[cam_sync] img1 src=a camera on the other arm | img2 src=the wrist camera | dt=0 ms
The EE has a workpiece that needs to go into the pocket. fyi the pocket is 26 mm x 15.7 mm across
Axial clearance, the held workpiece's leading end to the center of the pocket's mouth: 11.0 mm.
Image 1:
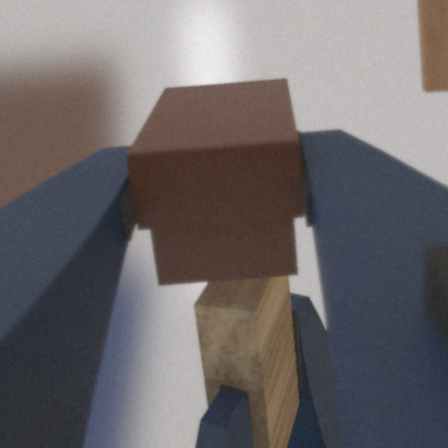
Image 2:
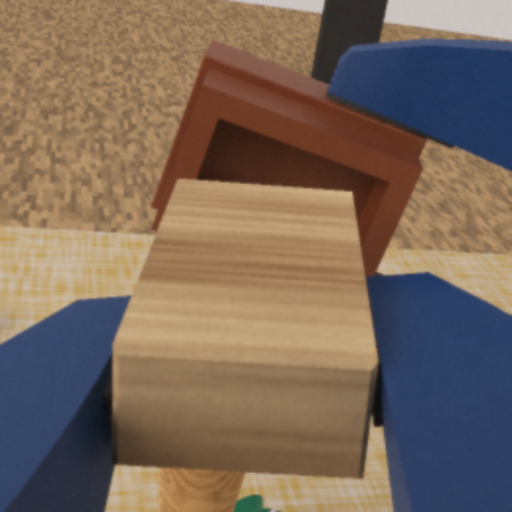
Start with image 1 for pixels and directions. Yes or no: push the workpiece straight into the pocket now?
No. Turn the workpiece 17 deg clockwise, as seen from its back end. Shift the workpiece 2.6 mm to the near side. Then slide it straight in.
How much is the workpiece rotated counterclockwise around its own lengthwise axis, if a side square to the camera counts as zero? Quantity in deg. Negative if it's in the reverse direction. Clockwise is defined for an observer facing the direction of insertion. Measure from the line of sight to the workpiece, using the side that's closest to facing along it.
22
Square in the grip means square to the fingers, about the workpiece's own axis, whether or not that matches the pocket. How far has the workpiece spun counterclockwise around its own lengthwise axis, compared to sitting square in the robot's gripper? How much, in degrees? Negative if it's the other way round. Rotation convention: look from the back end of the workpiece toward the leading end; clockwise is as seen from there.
-9
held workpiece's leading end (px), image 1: (243, 269)
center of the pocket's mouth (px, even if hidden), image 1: (232, 228)
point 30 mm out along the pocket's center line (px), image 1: (246, 358)
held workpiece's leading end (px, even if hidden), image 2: (262, 227)
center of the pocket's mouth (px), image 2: (286, 199)
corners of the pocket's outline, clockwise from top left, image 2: (218, 117), (390, 182), (348, 275), (182, 216)
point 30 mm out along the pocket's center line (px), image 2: (281, 291)
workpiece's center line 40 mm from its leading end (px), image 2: (244, 396)
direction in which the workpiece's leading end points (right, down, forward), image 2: [-0.03, -0.36, 0.93]
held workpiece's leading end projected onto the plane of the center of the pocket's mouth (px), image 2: (265, 198)
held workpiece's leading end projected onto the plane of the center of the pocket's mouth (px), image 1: (238, 220)
